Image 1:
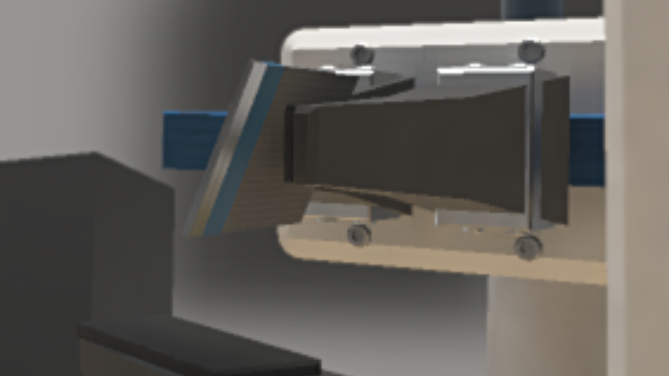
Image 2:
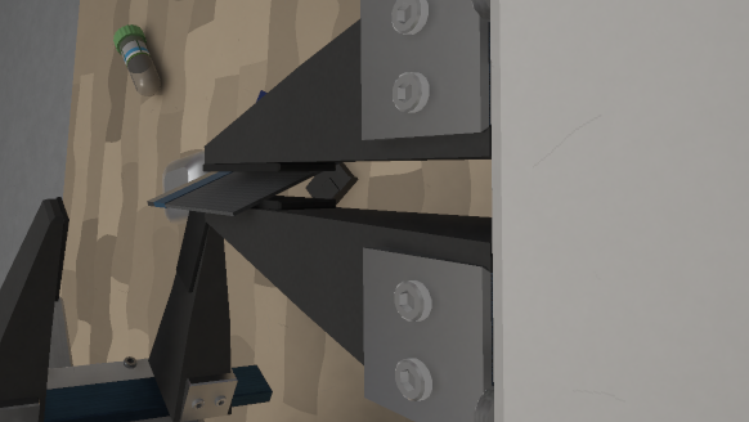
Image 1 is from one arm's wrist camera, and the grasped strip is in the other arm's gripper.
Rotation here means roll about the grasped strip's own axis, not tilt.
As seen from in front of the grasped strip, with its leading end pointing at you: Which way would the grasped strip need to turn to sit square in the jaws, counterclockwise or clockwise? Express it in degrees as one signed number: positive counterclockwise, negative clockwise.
22

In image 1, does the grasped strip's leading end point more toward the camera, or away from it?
toward
